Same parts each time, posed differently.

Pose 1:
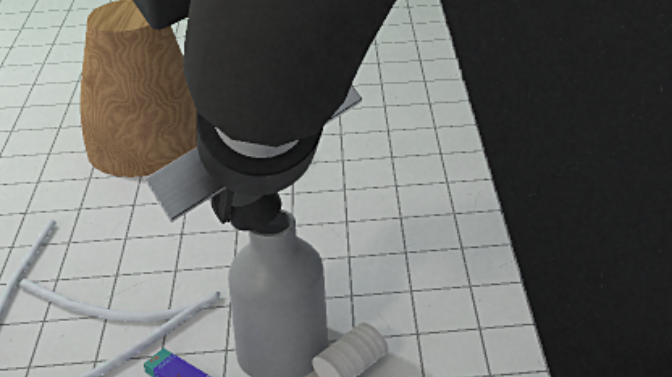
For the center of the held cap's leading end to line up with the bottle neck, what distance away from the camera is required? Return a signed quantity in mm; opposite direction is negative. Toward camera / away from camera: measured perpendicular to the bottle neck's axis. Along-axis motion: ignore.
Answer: 0.3
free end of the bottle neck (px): [271, 222]
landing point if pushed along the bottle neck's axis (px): [257, 224]

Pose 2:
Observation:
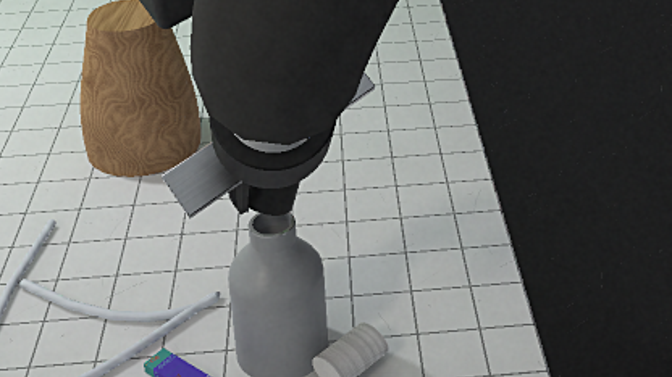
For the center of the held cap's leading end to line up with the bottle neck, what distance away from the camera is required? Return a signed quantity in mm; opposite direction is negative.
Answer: 1.2
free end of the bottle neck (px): [271, 222]
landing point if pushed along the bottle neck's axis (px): [268, 224]

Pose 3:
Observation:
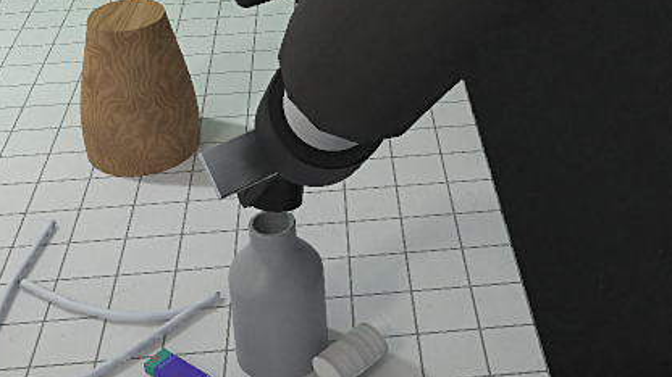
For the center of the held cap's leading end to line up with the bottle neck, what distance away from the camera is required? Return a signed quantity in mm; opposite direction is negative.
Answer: 5.0
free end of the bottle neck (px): [271, 222]
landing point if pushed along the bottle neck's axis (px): [277, 227]

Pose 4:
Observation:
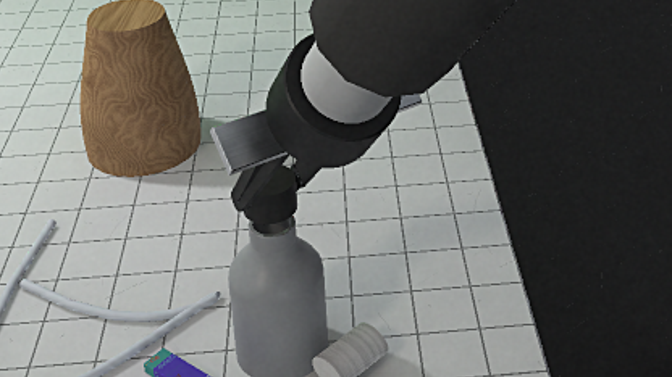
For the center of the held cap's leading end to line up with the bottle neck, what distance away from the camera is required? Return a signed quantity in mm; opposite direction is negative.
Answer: 0.0
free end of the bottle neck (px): [271, 222]
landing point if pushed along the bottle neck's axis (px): [271, 222]
